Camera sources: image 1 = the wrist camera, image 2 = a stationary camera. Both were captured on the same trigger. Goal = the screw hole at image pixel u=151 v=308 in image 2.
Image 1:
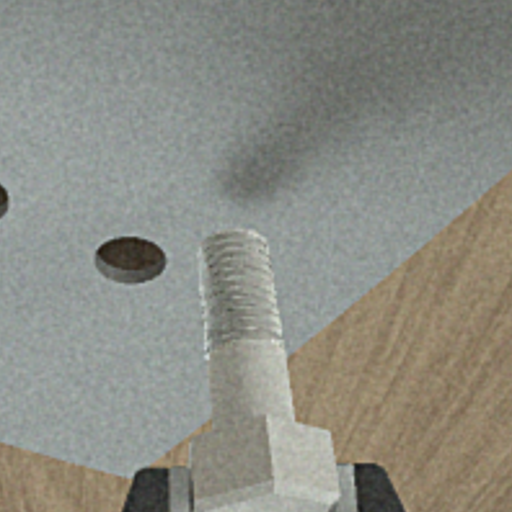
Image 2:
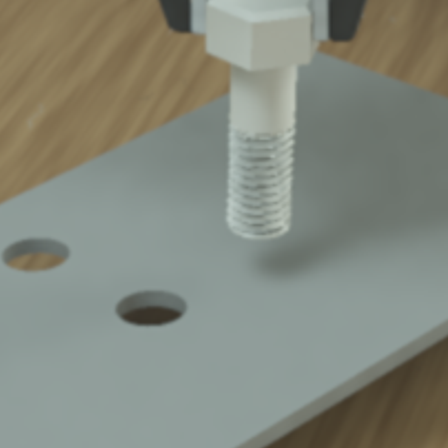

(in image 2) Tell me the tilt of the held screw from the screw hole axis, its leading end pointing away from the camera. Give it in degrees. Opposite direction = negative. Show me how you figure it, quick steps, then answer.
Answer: If it were straight, the held screw would be seen about 62° from end-on
It's seen about 60° from end-on
Its tail end leans 62 - 60 = 2° toward the camera, so its leading end points away from the camera
Answer: +2

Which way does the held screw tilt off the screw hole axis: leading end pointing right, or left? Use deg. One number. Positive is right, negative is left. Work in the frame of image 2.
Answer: -2

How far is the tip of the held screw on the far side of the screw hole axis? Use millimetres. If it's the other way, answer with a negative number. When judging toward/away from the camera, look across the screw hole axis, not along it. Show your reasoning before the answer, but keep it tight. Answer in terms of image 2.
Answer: Image 2: leading end at (258, 224), screw hole at (151, 308)
Image 1: leading end at (232, 250), screw hole at (130, 261)
Let g be the gap along the axis, d the offset away from image 2's camera, and s the offset to the right in image 2
s ≈ 13.7 mm
In image 2 it looks 9.7 mm out along the axis: 0.87 g + 0.5 d - 0.01 s = 9.7
In image 1 it looks -1.7 mm out along the axis: 0.75 g - 0.63 d - 0.19 s = -1.7
Solving: g = 7.2 mm, d = 7.1 mm
Answer: +7.1
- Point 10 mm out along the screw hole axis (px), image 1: (127, 326)
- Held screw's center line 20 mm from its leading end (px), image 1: (251, 410)
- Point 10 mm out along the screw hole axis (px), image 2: (147, 237)
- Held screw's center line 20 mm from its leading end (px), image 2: (263, 79)
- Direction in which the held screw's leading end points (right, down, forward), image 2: [0.01, 0.81, 0.58]
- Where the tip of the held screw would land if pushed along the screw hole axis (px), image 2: (259, 275)
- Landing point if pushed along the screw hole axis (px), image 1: (229, 202)
